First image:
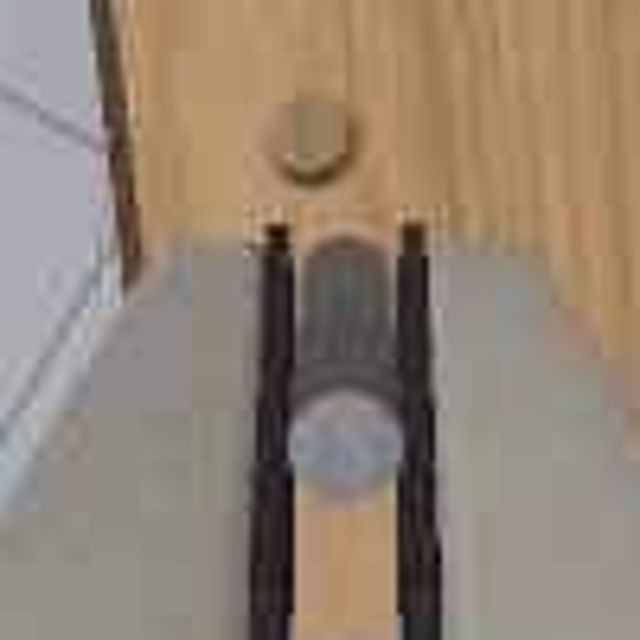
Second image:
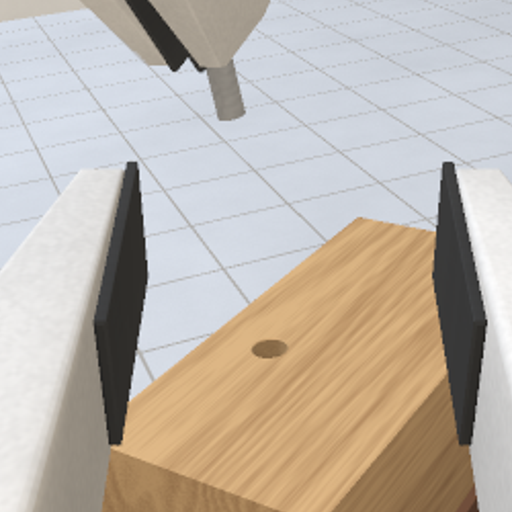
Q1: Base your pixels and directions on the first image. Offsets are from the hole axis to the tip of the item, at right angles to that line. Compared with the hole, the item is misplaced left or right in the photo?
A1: Left
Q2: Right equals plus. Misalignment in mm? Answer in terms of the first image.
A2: -2.9 mm
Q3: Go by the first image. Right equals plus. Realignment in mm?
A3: 2.9 mm
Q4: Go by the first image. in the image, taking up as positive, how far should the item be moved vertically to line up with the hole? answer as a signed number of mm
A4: +1.3 mm
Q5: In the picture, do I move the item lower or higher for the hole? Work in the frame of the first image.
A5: Move it higher in the picture.
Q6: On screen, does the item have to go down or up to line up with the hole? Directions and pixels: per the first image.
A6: Up
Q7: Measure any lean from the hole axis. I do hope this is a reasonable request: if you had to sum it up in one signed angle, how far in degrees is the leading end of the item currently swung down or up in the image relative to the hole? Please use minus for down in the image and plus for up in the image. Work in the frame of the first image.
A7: +4.6°
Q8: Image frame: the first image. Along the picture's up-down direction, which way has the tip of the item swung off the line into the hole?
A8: Upward
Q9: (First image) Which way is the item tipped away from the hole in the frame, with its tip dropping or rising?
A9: rising
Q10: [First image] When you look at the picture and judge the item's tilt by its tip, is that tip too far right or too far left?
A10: The tip is too far right.
